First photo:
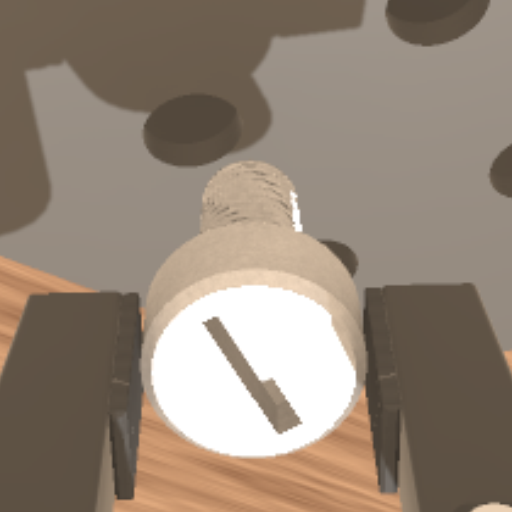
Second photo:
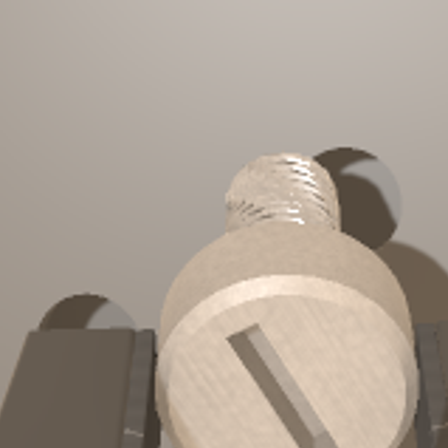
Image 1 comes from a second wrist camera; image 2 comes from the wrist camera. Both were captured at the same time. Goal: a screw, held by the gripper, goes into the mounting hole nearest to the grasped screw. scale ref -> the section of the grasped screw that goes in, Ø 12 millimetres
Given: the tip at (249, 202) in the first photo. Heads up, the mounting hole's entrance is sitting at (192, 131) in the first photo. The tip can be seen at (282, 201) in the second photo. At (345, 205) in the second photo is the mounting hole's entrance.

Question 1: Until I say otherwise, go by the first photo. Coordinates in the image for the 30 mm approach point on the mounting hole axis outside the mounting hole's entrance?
(224, 317)

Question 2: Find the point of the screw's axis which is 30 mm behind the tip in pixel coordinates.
(252, 332)

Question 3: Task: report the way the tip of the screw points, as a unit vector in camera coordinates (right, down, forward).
[-0.01, -0.54, 0.84]

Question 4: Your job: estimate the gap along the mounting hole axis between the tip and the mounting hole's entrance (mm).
11.5 mm

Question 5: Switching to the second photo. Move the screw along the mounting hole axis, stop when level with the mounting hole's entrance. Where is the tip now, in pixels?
(295, 191)

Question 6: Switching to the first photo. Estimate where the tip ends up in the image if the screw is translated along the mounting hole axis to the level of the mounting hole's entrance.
(236, 135)

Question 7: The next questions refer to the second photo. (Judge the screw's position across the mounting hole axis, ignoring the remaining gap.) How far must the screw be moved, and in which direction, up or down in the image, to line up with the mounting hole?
1.5 mm down

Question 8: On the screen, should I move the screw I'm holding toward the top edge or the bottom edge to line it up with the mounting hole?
bottom

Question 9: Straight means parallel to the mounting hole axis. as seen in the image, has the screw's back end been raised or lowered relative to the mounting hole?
it's been lowered.

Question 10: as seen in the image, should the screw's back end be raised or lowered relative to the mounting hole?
it should be raised.

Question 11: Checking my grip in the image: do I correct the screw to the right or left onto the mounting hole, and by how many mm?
Right, 5.6 mm

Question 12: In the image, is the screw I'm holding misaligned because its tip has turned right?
No

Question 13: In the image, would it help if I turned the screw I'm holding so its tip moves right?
Yes
